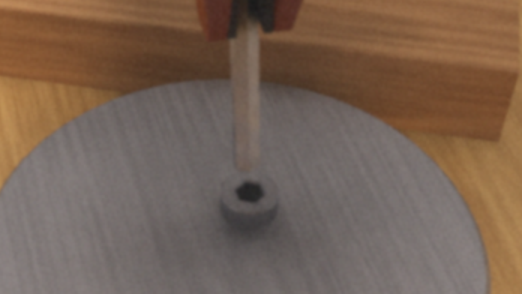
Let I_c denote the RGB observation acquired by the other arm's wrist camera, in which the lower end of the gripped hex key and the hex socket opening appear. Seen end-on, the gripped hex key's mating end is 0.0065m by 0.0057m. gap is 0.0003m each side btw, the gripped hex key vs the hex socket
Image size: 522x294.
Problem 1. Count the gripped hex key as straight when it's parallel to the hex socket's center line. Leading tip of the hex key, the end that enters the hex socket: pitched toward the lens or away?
Toward the lens
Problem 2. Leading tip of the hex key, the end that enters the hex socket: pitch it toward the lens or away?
Away
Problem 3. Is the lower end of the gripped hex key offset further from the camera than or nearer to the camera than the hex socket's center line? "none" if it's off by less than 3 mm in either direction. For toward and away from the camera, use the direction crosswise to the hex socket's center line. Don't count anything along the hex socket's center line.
none
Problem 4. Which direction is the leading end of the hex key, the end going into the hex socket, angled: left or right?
right
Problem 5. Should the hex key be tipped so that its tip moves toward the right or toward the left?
Its tip should move toward the left.
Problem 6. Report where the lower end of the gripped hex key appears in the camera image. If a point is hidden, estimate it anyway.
(246, 167)
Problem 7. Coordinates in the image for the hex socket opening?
(249, 191)
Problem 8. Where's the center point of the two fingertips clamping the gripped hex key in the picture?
(245, 25)
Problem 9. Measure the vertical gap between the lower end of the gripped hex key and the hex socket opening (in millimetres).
7.6 mm
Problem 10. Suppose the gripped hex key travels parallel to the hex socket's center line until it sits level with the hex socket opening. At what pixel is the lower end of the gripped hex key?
(245, 189)
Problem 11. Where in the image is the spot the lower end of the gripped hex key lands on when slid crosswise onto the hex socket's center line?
(251, 169)
